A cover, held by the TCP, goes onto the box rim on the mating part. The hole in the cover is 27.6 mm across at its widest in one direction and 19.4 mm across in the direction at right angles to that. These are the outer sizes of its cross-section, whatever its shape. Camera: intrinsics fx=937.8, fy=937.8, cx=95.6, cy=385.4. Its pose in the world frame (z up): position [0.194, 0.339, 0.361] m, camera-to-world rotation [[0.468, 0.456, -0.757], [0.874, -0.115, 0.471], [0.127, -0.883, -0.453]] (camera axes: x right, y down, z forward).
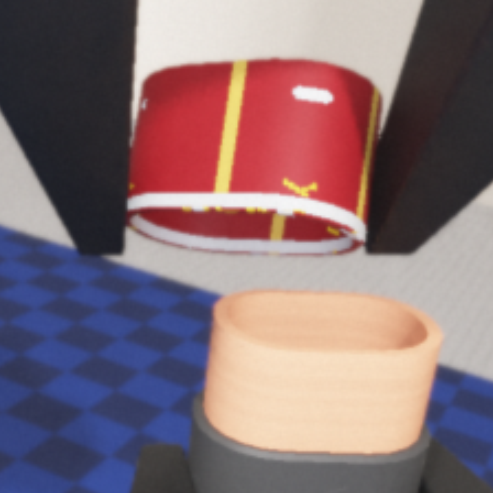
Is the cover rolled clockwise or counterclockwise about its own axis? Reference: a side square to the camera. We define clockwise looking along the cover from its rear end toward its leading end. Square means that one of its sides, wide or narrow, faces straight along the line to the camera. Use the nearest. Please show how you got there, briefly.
Across its leading end, its midline runs from [131, 231] to [360, 237]
Square to the camera, that would run from [119, 219] to [362, 249]
So it's rolled about 21° clockwise
=> Clockwise
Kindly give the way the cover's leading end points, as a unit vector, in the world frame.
[0.42, -0.27, -0.86]
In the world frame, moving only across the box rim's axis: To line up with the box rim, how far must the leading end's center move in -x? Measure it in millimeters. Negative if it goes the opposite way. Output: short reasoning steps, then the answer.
Move right ≈ 11.8 mm, along [0.65, 0.75, 0.08]
Move away from the camera ≈ -5.7 mm, along [-0.76, 0.65, 0.03]
x: 11.8 × 0.65 + -5.7 × -0.76 = 12.0 mm
=> -12.0
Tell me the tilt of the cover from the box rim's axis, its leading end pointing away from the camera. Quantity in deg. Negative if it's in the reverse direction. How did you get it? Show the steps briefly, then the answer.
If it were straight, the cover would be seen about 72° from end-on
It's seen about 104° from end-on
Its rear end leans 104 - 72 = 32° away from the camera, so its leading end points towards the camera
=> -32
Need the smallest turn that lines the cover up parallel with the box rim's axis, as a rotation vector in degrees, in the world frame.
[21, 24, 3]
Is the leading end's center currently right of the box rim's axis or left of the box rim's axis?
Left
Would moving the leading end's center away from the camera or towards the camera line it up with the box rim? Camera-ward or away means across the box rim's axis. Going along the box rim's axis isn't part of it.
Towards
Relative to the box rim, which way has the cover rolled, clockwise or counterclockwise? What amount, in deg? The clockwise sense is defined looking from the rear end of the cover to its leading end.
Clockwise, 32°
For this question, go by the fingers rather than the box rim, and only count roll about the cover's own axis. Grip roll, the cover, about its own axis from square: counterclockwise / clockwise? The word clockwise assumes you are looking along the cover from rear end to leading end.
Clockwise
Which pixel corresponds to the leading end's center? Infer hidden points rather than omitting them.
[238, 234]
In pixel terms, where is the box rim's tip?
[326, 319]
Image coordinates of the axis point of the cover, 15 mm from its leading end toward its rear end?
[255, 116]
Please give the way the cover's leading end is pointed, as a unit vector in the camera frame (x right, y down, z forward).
[-0.15, 0.99, -0.06]
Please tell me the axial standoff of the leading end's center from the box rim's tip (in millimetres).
7.6 mm
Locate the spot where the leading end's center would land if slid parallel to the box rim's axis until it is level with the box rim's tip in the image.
[231, 291]
